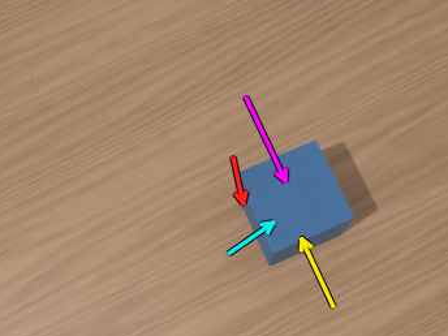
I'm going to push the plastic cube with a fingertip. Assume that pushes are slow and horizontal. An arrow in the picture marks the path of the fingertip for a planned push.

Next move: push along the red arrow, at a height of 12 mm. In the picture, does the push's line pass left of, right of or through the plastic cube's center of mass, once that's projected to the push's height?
Left of it

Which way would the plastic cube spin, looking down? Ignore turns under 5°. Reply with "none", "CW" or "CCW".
CCW
